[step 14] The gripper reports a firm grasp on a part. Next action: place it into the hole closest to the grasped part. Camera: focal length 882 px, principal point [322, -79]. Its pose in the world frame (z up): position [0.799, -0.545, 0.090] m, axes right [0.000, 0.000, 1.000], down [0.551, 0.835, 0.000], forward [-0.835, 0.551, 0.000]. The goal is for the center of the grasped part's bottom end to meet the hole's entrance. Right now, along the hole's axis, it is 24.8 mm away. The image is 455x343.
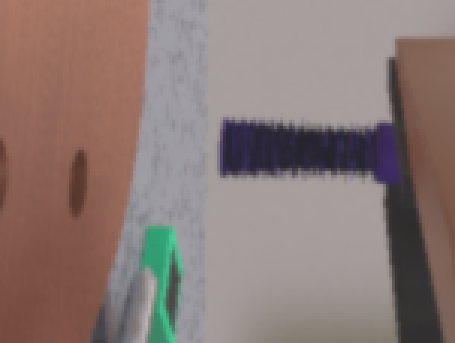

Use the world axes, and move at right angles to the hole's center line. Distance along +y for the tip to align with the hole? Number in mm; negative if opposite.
-4

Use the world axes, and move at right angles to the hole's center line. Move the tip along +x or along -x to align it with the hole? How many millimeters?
12 mm +x

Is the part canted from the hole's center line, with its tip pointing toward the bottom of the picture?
no

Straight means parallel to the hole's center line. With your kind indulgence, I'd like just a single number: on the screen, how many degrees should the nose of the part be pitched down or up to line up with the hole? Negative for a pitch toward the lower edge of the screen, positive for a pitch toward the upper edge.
-2°

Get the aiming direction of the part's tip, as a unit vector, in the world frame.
[-0.03, -0.01, -1.00]

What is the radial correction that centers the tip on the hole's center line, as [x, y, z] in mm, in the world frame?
[12.2, -3.9, 0.0]

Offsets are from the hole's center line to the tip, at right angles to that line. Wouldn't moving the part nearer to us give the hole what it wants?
Yes

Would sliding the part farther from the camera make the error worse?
Yes

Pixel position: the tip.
[222, 147]

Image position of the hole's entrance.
[78, 183]

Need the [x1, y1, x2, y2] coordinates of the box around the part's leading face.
[218, 117, 226, 177]

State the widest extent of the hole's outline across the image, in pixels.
70

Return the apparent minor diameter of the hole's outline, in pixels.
18

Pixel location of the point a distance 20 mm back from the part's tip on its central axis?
[323, 150]

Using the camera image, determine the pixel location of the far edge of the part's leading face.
[225, 147]

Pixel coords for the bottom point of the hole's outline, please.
[76, 218]

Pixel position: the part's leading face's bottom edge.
[220, 177]

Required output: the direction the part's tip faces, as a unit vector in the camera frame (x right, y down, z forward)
[-1.00, -0.03, 0.02]

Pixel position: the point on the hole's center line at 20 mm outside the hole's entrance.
[188, 183]

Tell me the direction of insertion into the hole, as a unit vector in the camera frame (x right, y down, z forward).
[-1.00, 0.00, 0.00]

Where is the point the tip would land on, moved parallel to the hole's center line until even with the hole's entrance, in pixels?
[96, 147]

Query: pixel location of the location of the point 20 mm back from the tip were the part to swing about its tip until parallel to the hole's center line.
[323, 147]
